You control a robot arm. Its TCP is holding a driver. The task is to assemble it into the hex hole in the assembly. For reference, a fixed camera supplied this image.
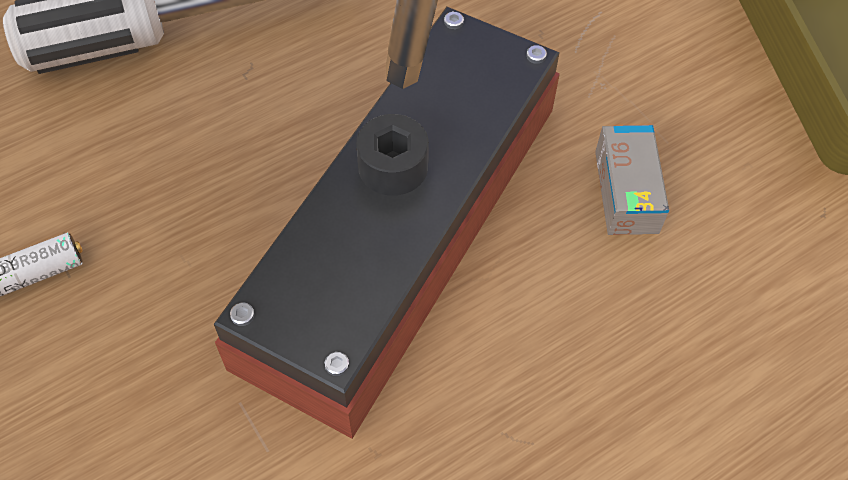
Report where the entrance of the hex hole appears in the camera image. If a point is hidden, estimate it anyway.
[392, 141]
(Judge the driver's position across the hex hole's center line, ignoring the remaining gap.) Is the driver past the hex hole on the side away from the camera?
No
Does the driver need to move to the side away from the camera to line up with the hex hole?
Yes
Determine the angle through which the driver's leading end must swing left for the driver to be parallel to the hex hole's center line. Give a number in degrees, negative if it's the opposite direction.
-7
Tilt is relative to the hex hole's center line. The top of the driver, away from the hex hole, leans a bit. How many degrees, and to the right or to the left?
7° to the right
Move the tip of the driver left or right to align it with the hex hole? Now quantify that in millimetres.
left, 2.7 mm
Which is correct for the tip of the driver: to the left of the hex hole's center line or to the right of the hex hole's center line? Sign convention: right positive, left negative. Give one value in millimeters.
+2.7
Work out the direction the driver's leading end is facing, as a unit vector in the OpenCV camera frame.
[-0.14, 0.41, 0.90]
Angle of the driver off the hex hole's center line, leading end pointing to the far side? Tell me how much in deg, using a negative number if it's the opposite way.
+7
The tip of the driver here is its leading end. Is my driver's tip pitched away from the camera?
Yes.
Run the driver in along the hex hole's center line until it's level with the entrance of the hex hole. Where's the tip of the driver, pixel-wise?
[402, 146]
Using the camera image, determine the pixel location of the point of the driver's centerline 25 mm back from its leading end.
[414, 12]
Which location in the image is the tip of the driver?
[401, 74]
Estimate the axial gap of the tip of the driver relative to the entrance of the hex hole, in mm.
29.8 mm
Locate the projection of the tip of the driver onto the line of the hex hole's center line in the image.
[390, 70]
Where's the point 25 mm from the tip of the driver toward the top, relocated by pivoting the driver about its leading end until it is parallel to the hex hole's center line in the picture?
[400, 2]
